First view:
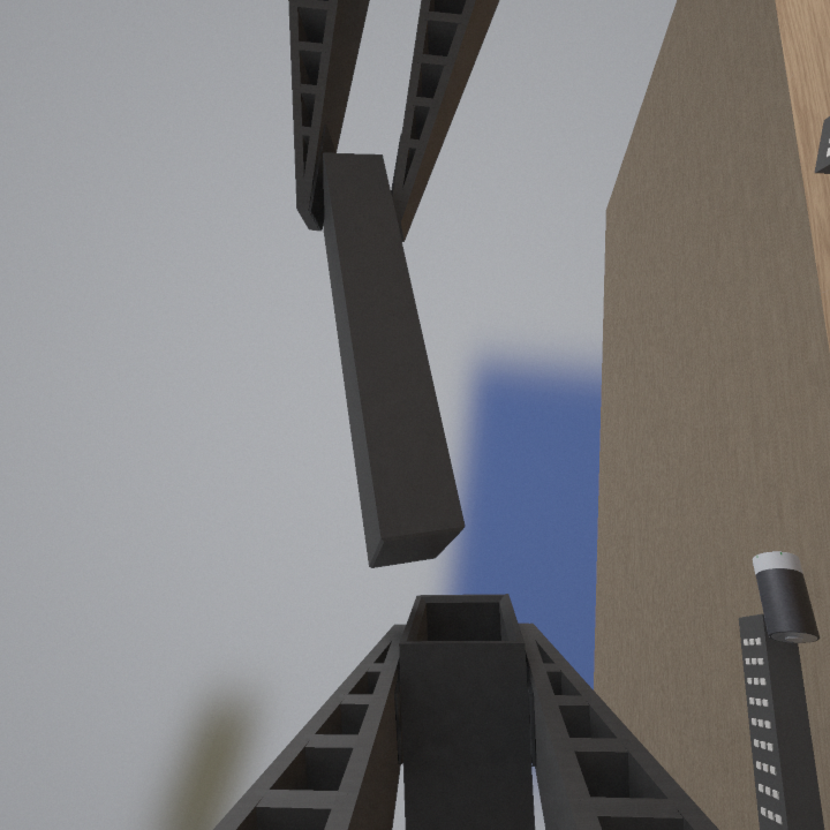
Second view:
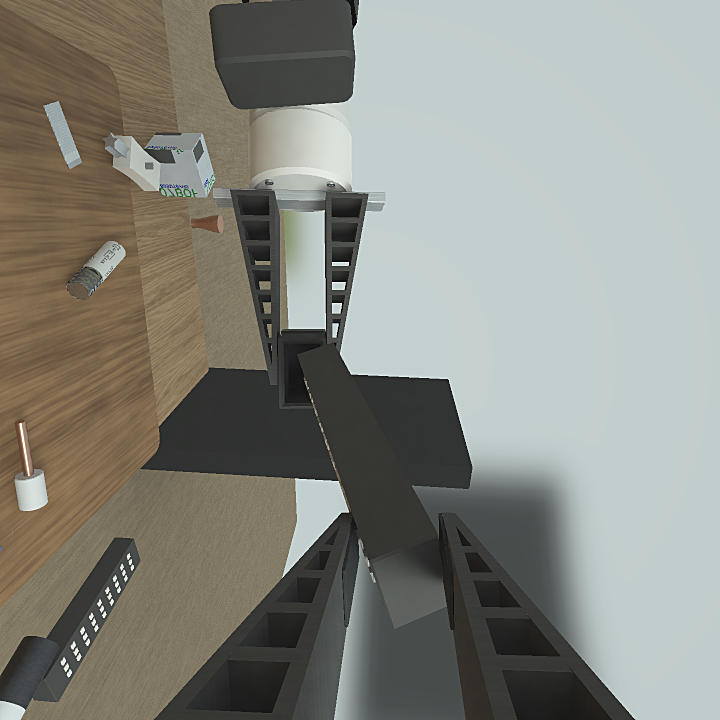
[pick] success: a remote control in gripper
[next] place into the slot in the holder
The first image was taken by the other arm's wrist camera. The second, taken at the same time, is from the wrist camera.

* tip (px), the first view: [412, 551]
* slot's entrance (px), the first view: [461, 615]
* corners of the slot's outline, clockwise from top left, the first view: [426, 597], [499, 596], [509, 638], [414, 638]
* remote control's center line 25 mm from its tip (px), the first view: [396, 459]
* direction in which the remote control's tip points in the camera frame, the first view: [0.18, 0.89, -0.42]
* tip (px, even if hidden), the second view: [323, 374]
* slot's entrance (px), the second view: [302, 373]
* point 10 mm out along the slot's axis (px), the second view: [302, 376]
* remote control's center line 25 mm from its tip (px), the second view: [333, 398]
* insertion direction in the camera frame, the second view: [-0.11, -0.12, 0.99]
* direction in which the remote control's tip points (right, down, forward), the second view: [-0.27, -0.43, 0.86]
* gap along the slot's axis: 16 mm
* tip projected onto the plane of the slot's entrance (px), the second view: [322, 369]
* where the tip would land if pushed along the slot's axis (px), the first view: [415, 618]
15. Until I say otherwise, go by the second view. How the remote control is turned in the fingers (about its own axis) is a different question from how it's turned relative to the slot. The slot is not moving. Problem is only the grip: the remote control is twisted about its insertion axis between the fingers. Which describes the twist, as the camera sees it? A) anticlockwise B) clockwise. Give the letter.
A
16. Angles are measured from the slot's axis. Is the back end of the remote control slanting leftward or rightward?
It slants rightward.
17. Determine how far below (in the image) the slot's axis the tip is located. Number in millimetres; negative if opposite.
-2
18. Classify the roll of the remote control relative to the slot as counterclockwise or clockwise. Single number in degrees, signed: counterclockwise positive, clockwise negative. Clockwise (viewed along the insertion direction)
17
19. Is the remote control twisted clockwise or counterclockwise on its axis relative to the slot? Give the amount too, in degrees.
17 degrees counterclockwise
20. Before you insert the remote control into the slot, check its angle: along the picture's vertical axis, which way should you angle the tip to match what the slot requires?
Down
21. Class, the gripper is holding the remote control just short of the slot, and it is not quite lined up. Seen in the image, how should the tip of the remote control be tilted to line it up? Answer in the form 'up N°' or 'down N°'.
down 19°
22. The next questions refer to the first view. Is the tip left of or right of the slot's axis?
left
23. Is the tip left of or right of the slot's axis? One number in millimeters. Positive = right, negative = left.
-12
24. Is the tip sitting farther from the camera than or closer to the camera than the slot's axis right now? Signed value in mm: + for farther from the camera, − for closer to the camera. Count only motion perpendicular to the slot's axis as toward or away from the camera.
-1
